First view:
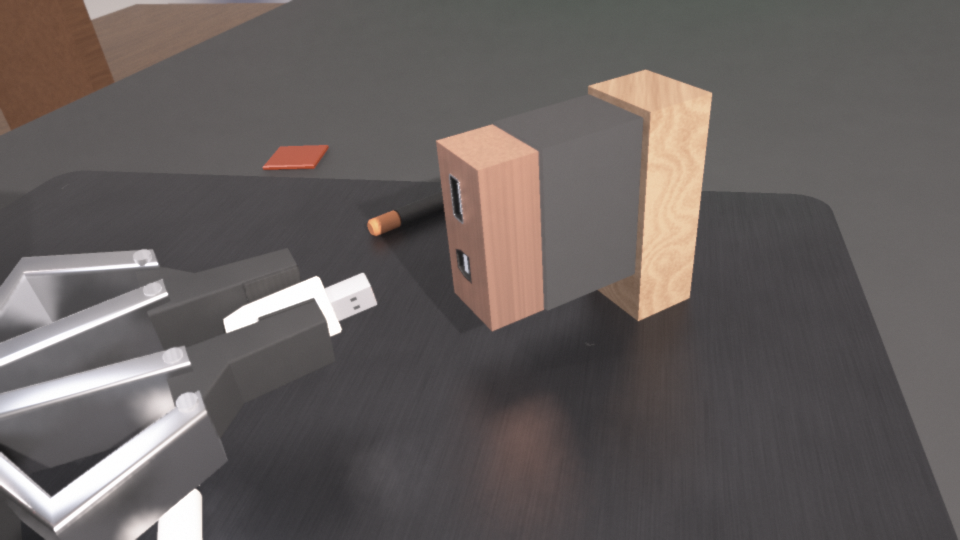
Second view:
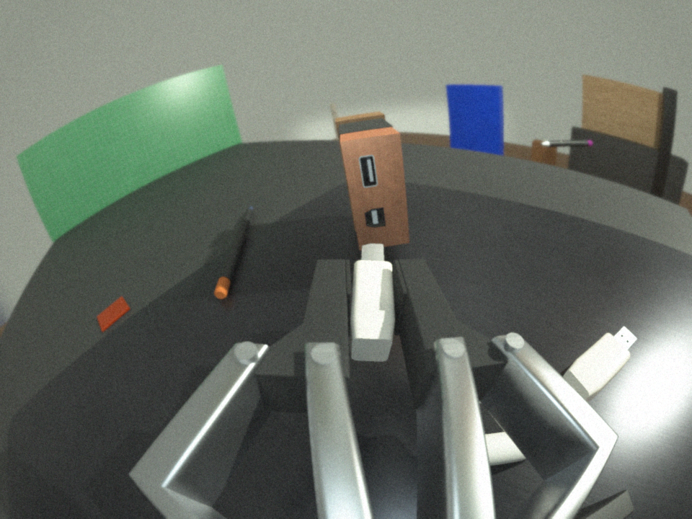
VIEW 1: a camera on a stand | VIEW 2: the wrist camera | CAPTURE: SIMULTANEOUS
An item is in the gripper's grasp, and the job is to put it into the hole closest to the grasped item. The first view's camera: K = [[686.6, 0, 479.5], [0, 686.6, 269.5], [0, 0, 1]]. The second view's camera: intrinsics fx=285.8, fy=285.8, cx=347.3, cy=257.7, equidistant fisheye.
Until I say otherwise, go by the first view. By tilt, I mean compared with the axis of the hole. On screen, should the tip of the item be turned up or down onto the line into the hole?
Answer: down

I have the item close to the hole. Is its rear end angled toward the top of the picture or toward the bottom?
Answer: Bottom

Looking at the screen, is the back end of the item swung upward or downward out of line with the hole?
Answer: downward

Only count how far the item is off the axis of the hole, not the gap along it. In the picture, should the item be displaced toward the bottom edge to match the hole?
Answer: Yes

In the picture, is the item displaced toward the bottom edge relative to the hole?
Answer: No

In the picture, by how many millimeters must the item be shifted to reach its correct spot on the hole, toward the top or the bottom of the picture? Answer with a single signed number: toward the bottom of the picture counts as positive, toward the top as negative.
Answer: +3 mm

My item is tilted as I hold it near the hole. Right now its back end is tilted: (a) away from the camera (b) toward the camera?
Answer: a

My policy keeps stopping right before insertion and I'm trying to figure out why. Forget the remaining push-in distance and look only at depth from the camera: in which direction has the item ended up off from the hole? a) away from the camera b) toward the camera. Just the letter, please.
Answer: a

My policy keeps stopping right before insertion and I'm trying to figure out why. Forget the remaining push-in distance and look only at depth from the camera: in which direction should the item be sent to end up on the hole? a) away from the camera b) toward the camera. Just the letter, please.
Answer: b
